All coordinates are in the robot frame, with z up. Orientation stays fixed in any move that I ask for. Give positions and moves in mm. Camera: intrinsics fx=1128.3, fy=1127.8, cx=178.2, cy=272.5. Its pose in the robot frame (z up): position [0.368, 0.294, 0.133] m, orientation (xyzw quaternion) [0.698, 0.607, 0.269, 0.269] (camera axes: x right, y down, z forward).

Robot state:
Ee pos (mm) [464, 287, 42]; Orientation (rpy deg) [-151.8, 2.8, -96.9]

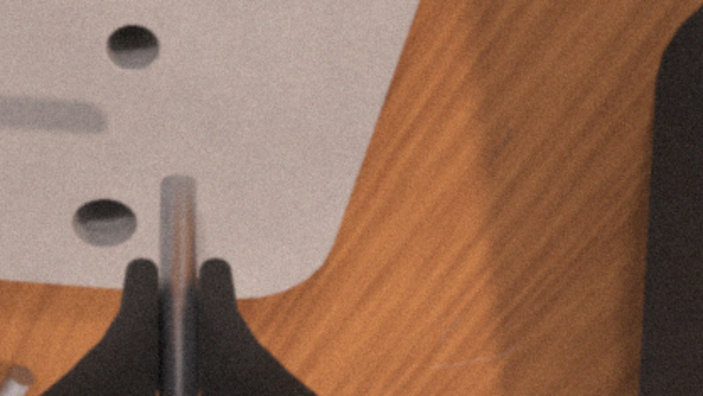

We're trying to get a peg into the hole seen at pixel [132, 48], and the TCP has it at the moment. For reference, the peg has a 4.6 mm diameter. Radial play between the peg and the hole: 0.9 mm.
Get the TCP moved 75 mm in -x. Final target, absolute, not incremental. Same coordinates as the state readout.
[389, 287, 42]

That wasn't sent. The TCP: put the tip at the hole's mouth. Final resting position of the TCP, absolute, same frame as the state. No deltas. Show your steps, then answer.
Now at [464, 287, 42]
Move by [-15, -3, -9]
x: 464 - 15 = 449
y: 287 - 3 = 284
z: 42 - 9 = 33
=> [449, 284, 33]
